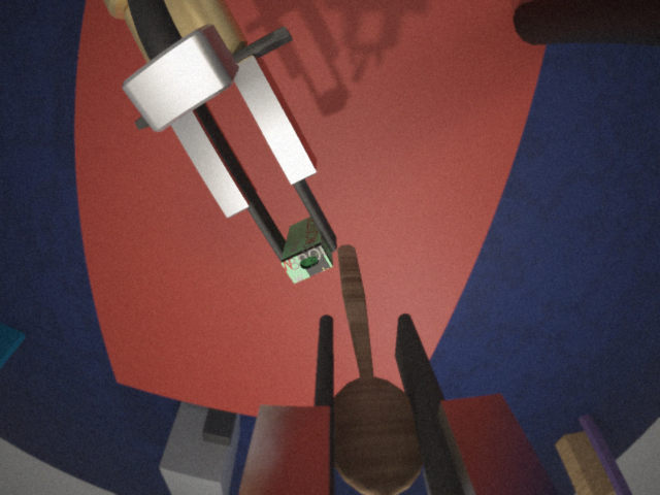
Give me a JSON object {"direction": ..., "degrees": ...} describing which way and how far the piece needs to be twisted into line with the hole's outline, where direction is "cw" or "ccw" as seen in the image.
{"direction": "ccw", "degrees": 26.0}

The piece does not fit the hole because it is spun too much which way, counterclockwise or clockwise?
clockwise

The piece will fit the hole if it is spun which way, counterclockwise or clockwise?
counterclockwise

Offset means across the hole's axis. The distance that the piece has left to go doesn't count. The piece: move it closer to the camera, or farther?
Farther

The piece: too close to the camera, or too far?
Too close

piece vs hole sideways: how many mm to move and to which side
20.6 mm, left

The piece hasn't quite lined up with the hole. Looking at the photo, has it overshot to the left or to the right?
It has overshot to the right.

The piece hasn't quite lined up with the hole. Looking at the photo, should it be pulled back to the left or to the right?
It should be pulled back to the left.
